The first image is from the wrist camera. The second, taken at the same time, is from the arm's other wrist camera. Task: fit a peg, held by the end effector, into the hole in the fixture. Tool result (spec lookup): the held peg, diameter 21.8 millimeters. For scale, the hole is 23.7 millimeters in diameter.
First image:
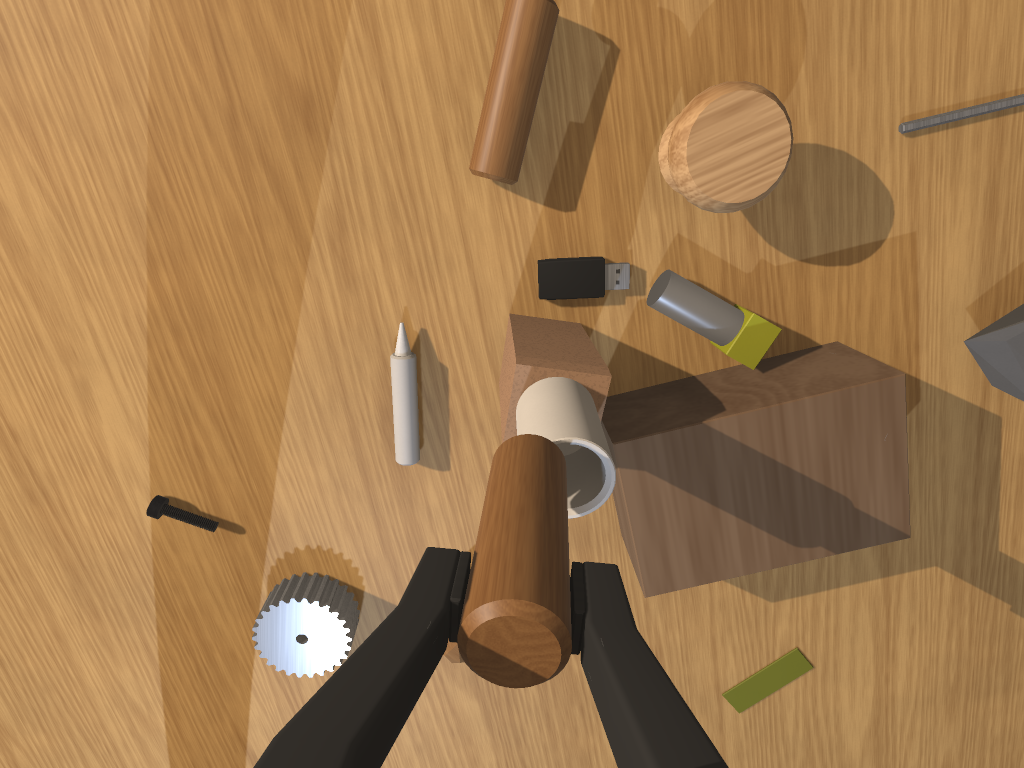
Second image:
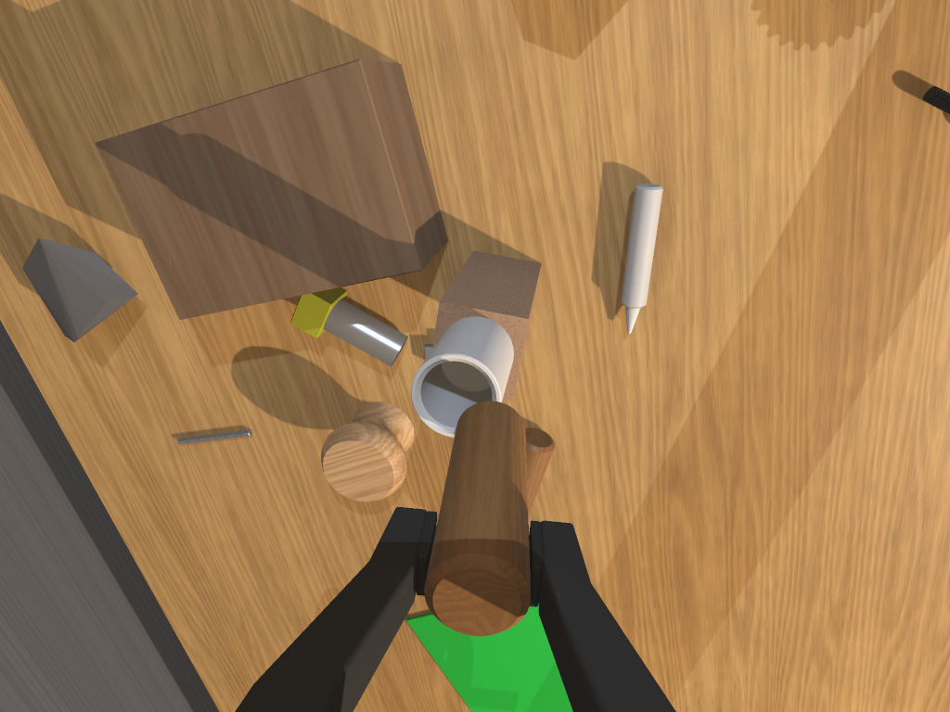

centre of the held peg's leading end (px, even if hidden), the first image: (529, 464)
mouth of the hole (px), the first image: (568, 480)
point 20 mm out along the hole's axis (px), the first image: (575, 520)
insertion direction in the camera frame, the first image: [-0.02, -0.42, 0.91]
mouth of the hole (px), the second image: (455, 397)
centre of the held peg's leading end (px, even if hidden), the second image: (491, 428)
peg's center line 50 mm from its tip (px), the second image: (482, 533)
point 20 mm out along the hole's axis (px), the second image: (442, 424)
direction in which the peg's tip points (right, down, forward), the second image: [0.07, -0.37, 0.92]
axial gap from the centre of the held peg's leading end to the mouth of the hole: 0.38 cm
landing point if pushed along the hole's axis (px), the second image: (492, 423)
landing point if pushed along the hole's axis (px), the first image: (528, 457)
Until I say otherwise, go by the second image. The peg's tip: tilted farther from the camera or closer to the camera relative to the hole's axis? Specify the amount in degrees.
closer, 1°
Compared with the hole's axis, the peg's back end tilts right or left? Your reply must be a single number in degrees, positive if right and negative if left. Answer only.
6
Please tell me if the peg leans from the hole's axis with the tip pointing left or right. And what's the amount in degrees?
left, 6°
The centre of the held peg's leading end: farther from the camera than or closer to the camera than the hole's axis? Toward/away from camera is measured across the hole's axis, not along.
farther
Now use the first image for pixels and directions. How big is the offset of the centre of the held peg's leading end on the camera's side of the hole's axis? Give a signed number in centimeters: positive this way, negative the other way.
1.00
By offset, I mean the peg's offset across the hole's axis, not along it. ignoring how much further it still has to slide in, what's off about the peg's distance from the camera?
it's too close
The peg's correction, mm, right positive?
10.9 mm
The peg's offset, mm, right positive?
-10.9 mm
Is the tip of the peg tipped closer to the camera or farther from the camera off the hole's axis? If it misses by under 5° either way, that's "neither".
neither
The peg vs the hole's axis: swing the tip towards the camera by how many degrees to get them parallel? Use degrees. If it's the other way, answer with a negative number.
3
